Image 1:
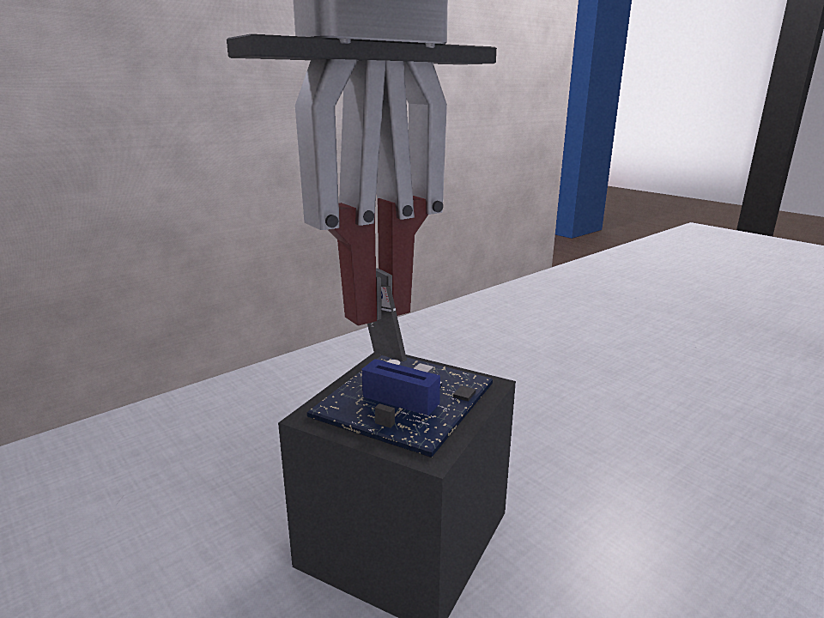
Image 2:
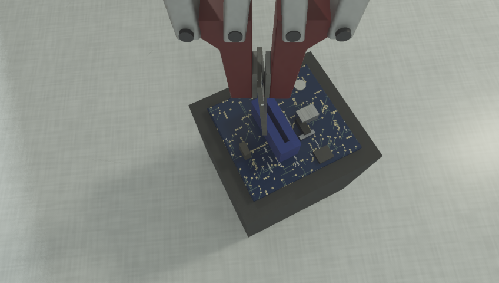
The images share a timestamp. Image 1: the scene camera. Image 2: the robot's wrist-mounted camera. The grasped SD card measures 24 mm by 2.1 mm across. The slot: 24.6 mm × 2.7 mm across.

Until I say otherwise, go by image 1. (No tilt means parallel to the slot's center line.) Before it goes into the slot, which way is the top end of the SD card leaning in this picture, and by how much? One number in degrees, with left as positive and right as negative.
11.8°

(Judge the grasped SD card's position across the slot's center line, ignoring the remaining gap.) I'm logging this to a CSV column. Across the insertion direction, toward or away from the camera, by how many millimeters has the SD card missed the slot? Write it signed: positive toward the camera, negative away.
4.1

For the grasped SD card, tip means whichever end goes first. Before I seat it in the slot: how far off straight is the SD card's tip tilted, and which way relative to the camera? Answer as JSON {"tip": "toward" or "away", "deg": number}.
{"tip": "toward", "deg": 7.8}

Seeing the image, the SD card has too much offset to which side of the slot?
The left

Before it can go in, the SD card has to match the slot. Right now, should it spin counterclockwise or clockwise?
counterclockwise

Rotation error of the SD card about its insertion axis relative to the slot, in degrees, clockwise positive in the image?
+27.1

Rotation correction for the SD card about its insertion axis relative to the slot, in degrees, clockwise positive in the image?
-27.1
